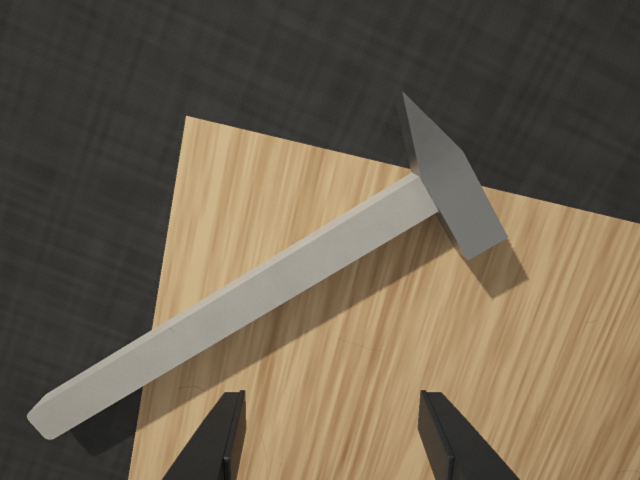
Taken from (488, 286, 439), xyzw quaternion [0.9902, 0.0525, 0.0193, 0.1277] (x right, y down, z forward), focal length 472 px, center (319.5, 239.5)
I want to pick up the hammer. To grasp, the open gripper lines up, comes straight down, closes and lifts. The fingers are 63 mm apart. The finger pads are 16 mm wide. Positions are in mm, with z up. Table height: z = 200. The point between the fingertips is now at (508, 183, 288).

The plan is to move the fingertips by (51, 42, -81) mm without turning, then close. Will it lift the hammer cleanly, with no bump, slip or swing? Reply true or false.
false

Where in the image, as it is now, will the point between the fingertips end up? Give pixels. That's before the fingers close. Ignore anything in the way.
(432, 250)
